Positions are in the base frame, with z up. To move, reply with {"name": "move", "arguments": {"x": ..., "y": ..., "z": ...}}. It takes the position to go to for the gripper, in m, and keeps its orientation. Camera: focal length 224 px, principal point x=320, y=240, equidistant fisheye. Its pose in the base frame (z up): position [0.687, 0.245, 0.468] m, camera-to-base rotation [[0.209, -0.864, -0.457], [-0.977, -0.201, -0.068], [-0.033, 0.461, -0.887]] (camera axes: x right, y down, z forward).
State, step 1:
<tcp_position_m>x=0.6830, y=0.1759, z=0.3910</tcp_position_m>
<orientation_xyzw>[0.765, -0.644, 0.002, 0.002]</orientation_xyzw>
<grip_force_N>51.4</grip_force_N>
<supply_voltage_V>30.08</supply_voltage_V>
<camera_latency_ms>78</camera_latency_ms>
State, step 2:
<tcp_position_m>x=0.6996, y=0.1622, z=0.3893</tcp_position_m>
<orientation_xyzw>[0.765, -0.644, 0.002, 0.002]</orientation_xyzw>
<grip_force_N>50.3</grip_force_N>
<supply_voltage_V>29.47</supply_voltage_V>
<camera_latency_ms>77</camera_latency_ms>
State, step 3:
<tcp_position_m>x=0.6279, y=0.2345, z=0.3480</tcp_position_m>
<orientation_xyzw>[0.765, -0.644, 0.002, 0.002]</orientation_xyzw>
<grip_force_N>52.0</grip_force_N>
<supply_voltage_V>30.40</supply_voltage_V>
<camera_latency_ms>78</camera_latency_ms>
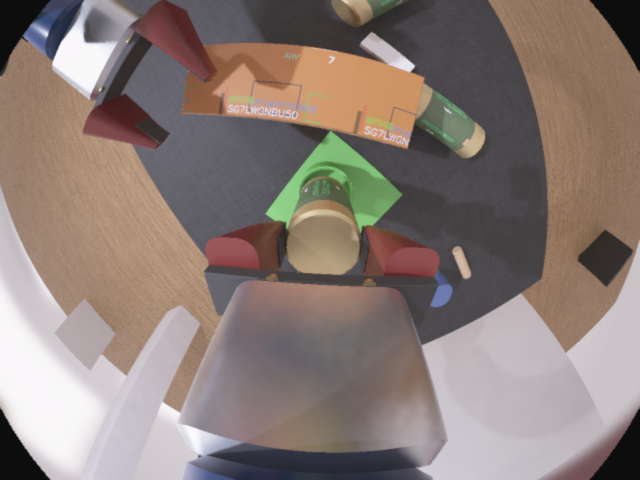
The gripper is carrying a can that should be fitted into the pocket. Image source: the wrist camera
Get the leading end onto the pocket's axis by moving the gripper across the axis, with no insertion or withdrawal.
{"name": "move", "arguments": {"x": 0.6287, "y": 0.2334, "z": 0.3480}}
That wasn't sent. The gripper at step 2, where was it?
x=0.6996, y=0.1622, z=0.3893
